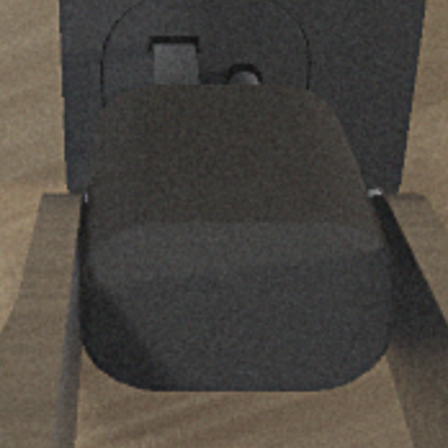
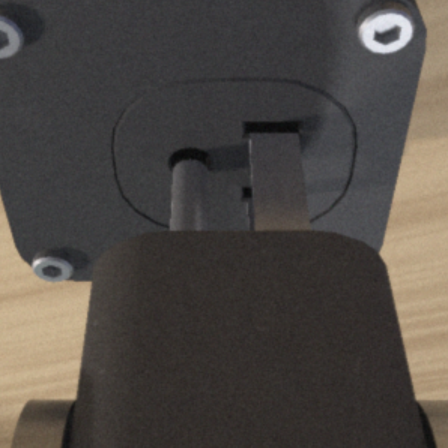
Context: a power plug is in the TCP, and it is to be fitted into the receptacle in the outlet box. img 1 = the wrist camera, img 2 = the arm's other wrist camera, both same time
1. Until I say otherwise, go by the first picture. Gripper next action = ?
It's lined up and straight, so guide it straight in.
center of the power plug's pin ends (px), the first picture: [205, 83]
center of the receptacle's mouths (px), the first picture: [205, 79]
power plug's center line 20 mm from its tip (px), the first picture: [216, 158]
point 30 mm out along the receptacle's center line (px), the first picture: [222, 200]
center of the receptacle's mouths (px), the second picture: [233, 163]
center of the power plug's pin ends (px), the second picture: [233, 169]
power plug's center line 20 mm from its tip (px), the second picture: [238, 294]
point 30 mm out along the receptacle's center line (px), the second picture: [241, 365]
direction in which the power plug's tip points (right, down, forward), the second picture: [0.02, -0.65, 0.76]
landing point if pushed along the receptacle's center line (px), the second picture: [233, 163]
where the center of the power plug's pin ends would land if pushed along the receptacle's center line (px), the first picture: [205, 79]
